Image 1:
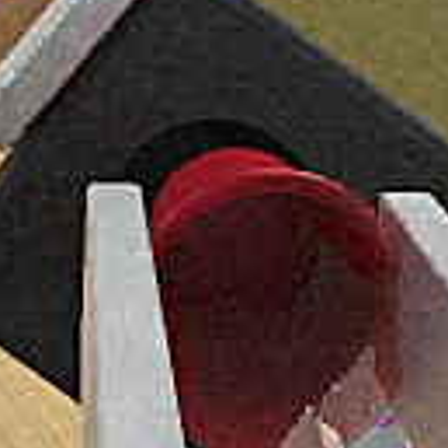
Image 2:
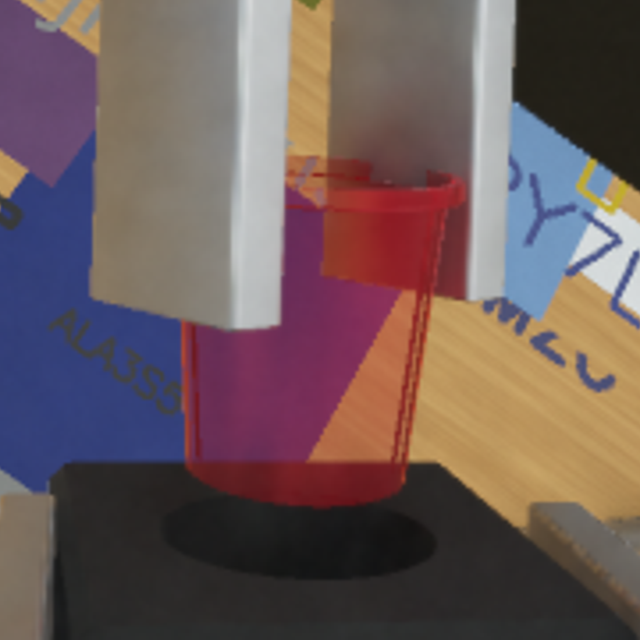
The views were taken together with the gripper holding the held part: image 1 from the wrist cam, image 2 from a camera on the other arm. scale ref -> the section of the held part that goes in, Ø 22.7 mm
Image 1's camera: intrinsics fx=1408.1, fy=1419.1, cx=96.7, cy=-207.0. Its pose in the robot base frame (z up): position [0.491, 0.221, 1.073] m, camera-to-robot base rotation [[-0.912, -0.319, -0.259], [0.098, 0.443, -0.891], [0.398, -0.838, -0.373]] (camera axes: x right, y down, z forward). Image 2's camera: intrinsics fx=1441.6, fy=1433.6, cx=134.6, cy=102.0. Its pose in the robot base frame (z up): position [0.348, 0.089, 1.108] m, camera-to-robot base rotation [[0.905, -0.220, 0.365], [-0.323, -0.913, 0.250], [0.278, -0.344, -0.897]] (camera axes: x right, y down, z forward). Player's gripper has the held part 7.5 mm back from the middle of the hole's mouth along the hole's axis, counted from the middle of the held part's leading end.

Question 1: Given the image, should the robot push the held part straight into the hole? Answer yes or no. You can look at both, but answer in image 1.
No. Swing the held part's tail end 2 degrees left and 3 degrees away from the camera, pivoting on its leading end. Move the held part 2.4 mm left. Then slide it straight in.
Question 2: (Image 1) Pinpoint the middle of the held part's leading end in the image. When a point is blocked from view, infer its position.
(235,237)
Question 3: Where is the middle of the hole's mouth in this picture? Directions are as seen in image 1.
(213,228)
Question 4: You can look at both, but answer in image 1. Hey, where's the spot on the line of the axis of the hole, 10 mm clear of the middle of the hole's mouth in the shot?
(221,254)
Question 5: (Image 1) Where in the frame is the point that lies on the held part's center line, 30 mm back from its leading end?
(272,314)
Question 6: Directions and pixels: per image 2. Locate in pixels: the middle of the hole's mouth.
(296,532)
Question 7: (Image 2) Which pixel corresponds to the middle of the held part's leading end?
(294,468)
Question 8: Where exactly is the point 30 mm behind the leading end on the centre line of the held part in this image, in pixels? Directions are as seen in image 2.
(310,186)
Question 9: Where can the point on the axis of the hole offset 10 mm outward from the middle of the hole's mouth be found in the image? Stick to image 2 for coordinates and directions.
(298,439)
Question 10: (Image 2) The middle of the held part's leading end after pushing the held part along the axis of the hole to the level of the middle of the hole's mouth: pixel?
(292,539)
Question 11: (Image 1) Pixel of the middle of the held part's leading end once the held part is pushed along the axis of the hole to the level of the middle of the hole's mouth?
(229,218)
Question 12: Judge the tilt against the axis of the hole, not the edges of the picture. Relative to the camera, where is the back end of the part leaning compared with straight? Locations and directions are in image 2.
Toward the camera
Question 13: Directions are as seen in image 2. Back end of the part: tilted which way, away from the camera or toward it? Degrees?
Toward the camera, 3°
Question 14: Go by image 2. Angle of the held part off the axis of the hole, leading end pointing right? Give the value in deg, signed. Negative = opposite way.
-2
